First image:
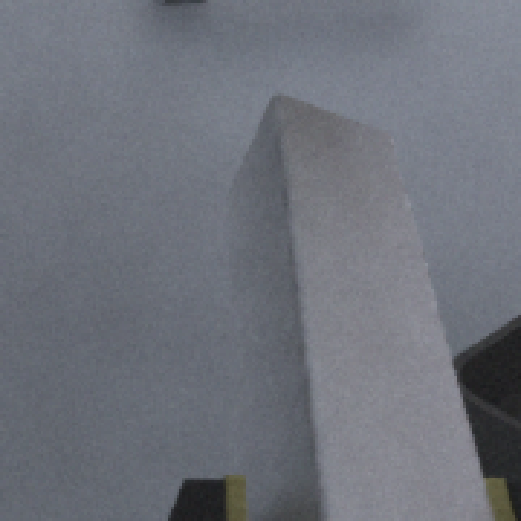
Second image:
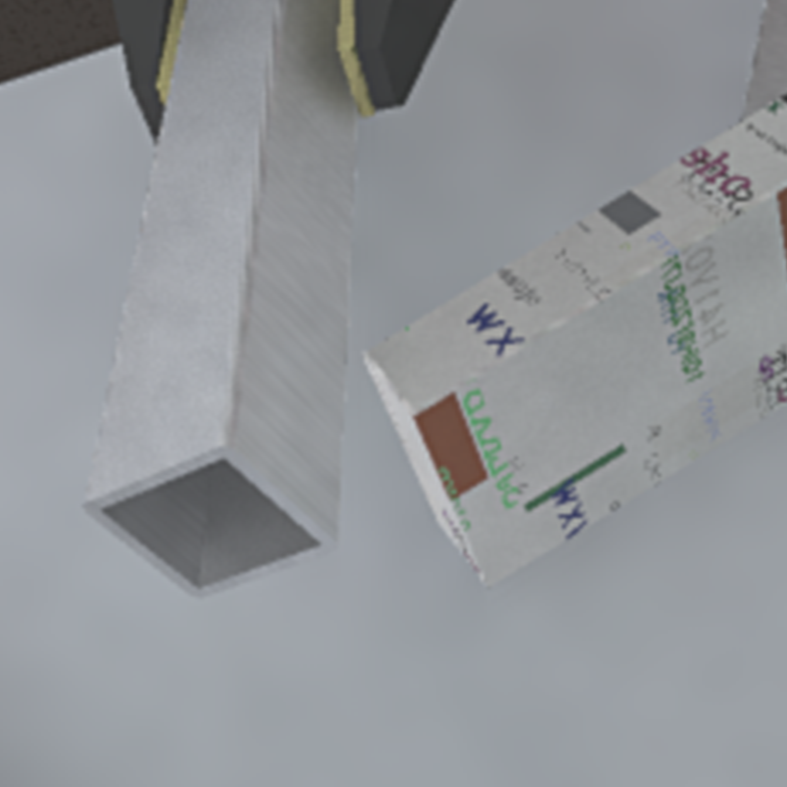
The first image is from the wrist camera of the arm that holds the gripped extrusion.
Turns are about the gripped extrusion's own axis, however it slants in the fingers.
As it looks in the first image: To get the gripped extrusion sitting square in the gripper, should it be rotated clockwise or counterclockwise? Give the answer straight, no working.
Counterclockwise

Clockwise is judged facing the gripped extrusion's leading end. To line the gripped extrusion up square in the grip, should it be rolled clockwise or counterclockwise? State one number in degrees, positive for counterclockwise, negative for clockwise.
-20.2

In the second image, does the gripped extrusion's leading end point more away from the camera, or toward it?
Toward

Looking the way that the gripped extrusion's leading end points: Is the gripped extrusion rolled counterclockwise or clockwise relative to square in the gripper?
Clockwise

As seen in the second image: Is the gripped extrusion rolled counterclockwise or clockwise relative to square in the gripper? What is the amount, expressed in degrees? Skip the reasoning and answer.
Counterclockwise, 20.2°
